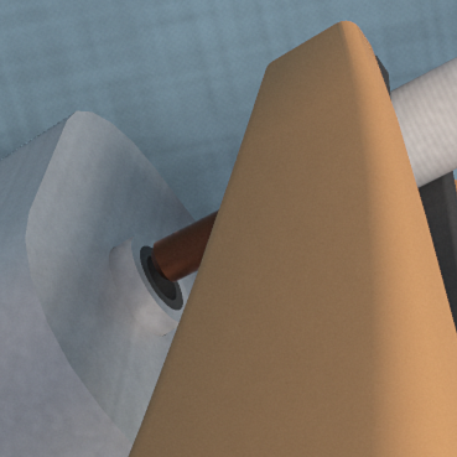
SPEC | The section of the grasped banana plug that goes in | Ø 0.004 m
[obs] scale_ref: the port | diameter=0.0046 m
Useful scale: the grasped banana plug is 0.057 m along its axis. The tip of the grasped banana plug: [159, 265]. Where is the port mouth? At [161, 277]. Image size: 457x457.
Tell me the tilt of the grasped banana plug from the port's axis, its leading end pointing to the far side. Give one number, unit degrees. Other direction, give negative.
-1
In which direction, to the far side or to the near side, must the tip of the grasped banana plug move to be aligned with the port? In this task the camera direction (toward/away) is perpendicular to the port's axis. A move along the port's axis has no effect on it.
Far side
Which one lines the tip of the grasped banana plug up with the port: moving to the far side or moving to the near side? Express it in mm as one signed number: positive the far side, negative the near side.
+2.0
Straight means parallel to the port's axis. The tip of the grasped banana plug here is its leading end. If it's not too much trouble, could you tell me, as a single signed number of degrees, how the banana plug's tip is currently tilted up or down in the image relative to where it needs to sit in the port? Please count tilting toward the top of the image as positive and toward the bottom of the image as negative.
+4°
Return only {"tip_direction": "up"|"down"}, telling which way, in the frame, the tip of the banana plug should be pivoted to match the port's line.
{"tip_direction": "down"}
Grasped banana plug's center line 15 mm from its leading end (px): [306, 189]
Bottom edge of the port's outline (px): [174, 299]
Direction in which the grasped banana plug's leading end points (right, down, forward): [-0.87, 0.46, 0.17]
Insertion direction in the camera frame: [-0.84, 0.51, 0.19]
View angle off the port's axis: 70°
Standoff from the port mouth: 1.2 mm
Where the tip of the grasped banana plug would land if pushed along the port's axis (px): [148, 271]
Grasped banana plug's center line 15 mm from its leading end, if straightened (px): [300, 180]
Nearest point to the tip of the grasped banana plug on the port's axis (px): [171, 271]
